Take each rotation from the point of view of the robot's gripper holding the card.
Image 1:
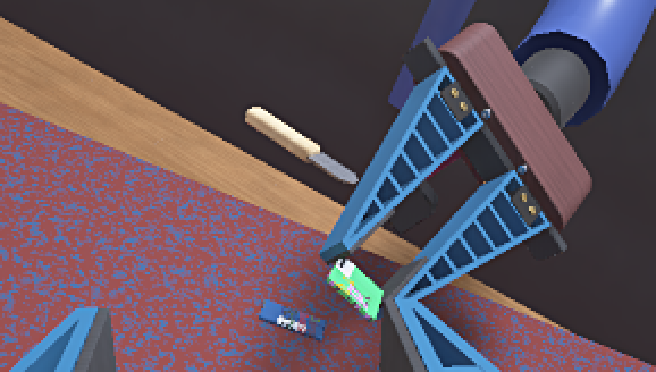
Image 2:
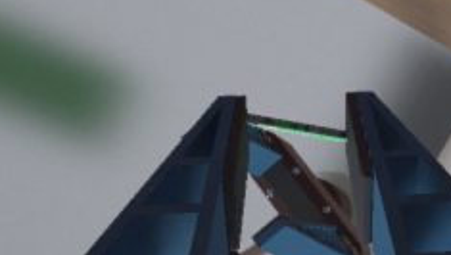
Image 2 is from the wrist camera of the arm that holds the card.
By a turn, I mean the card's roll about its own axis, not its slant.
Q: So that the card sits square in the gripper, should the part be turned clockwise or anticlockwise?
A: Anticlockwise
